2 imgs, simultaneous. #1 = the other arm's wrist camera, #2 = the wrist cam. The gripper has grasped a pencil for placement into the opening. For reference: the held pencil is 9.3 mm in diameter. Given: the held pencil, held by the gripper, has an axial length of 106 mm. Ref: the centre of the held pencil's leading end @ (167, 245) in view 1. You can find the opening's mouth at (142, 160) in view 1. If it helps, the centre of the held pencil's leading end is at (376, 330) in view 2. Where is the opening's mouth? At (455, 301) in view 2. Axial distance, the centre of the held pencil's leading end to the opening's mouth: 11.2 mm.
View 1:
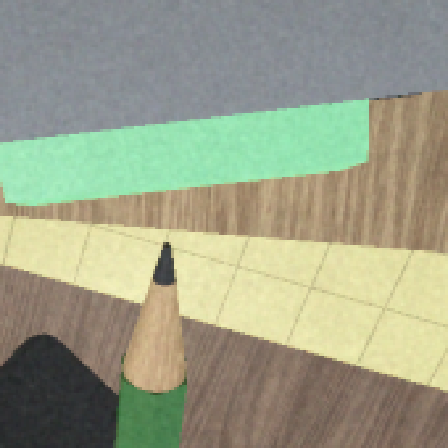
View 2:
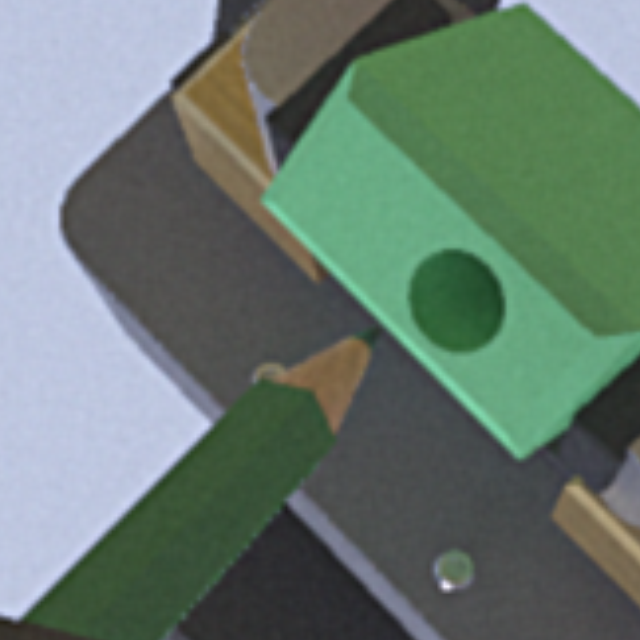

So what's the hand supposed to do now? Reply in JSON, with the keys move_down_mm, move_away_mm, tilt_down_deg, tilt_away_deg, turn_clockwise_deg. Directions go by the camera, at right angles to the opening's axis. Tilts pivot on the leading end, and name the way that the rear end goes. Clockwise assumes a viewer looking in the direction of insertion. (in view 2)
{"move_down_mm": 1.2, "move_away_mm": -1.3, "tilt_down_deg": -10, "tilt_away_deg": 3, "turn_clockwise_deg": 0}
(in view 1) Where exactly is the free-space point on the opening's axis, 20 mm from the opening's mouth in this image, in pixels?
(161, 300)
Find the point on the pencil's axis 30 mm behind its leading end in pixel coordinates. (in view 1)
(148, 428)
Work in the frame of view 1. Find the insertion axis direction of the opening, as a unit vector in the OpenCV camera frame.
[-0.15, -0.81, -0.57]
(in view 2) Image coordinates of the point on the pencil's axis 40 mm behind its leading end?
(166, 552)
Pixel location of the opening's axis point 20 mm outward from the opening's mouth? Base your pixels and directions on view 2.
(340, 365)
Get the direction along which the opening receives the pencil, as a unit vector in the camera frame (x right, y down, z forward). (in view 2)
[0.66, -0.37, 0.66]
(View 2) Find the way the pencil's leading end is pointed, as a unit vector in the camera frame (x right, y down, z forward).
[0.53, -0.50, 0.68]
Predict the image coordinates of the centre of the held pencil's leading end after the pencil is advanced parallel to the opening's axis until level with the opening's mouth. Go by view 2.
(438, 296)
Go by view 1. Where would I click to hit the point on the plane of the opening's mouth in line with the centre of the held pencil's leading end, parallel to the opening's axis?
(157, 163)
